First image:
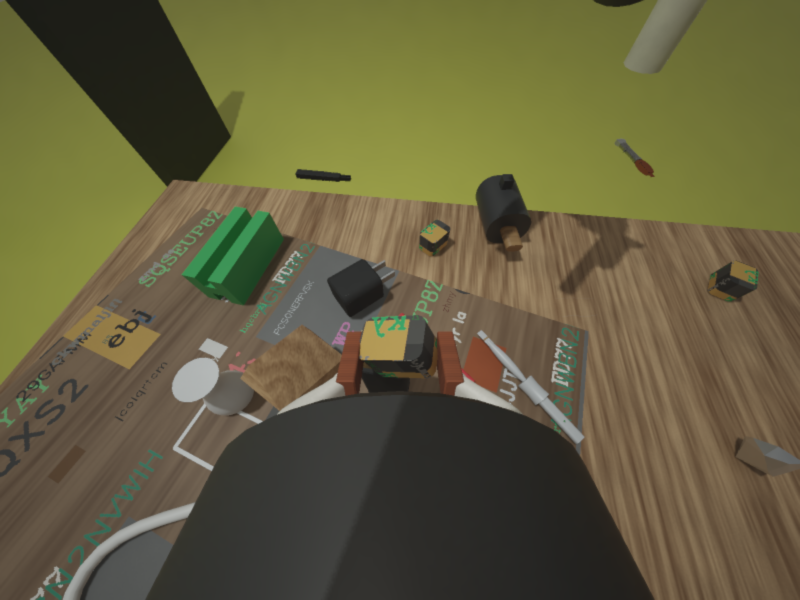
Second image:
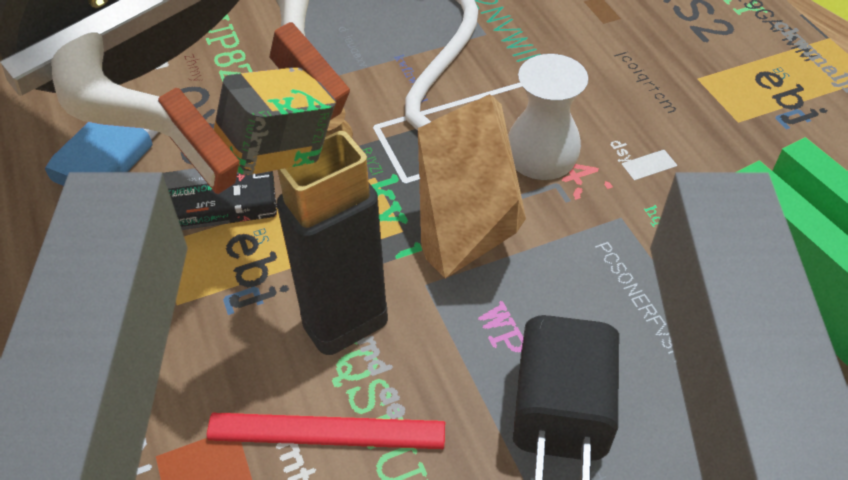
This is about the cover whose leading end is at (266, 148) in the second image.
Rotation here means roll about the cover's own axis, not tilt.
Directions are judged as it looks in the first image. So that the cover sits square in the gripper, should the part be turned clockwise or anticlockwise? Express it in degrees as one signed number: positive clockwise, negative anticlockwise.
-10

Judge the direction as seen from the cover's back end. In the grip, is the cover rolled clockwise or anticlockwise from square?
Clockwise

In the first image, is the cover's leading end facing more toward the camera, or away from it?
Away

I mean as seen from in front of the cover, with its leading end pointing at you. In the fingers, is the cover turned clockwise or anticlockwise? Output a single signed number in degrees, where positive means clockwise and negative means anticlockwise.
-10
